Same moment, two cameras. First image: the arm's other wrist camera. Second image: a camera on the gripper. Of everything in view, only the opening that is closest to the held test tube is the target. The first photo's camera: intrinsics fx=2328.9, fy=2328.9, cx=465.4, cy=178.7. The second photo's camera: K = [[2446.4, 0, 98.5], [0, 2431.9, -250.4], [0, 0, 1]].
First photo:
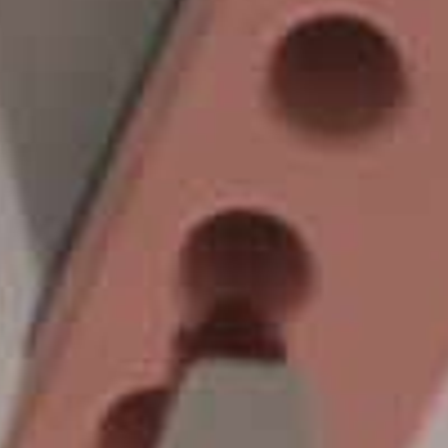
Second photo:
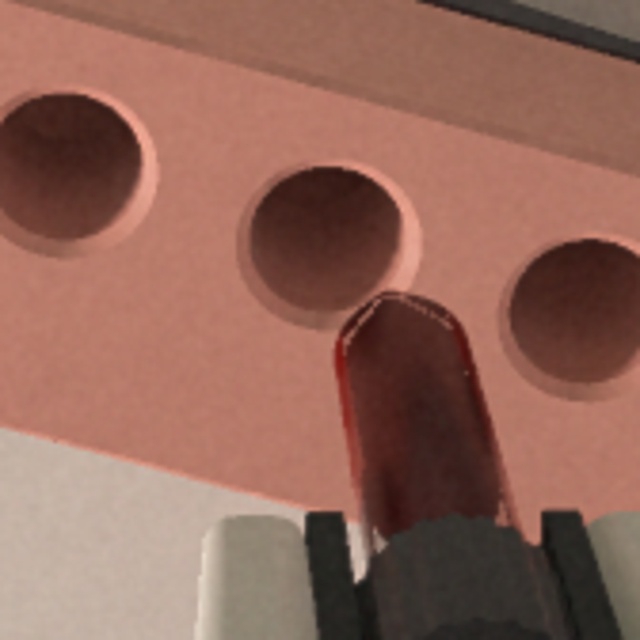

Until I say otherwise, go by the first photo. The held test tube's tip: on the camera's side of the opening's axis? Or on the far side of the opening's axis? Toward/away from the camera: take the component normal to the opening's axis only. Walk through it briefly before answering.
The first photo: tip at (236, 295), opening at (243, 270)
The second photo: tip at (390, 304), opening at (328, 245)
Let g be the gap along the axis, d the offset away from the first photo's camera, and s the offset to the right in the first photo
s ≈ -0.3 mm
In the first photo it looks 2.2 mm out along the axis: 0.49 g + 0.87 d = 2.2
In the second photo it looks 3.6 mm across the axis (right is positive): -0.98 d - 0.18 s = 3.6
Solving: g = 10.9 mm, d = -3.6 mm
Answer: Camera's side
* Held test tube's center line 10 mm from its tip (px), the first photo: (228, 356)
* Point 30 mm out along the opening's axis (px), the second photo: (361, 438)
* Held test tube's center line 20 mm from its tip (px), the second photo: (420, 441)
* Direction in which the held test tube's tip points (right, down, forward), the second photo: [0.02, -0.21, 0.98]
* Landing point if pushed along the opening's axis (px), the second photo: (376, 242)
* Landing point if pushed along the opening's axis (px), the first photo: (245, 234)
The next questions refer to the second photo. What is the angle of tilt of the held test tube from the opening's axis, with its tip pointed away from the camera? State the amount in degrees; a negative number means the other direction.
0
